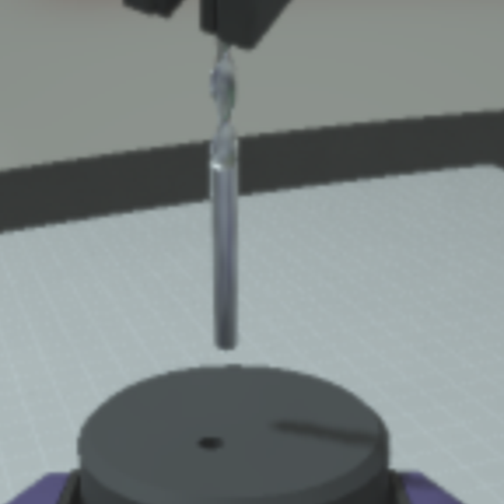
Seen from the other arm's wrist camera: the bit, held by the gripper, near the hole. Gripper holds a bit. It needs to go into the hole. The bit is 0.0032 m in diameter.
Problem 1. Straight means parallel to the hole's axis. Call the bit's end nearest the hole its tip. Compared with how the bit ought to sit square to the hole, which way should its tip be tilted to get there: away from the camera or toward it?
Toward it

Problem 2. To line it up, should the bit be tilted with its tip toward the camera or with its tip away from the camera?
Tilt it 15° with its tip toward the camera.

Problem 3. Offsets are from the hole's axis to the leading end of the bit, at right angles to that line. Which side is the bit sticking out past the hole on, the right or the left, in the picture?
right

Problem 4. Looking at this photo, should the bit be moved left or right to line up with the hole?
It should be moved left.

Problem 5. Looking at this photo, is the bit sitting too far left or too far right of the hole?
It's sitting too far right.

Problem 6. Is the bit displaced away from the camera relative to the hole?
Yes

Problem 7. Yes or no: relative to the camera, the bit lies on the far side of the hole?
Yes
